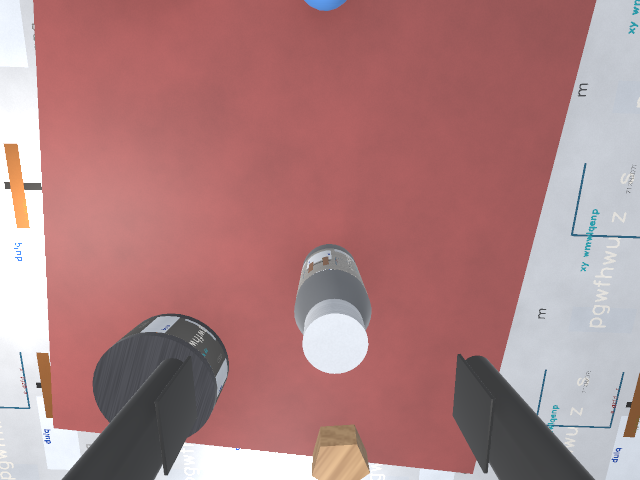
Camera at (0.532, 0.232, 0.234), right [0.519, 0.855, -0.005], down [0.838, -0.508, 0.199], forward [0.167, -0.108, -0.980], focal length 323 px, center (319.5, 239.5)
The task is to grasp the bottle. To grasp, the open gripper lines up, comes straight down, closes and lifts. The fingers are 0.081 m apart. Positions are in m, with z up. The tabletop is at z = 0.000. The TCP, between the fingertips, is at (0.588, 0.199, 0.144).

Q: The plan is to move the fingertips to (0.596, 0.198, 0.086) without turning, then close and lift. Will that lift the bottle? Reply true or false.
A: true

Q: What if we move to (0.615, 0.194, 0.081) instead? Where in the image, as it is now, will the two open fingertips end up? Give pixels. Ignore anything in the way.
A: (263, 353) and (419, 352)

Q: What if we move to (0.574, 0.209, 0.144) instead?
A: (193, 336) and (462, 334)

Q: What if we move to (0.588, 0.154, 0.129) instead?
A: (112, 416) and (330, 414)

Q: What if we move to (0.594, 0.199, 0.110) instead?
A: (235, 345) and (428, 344)
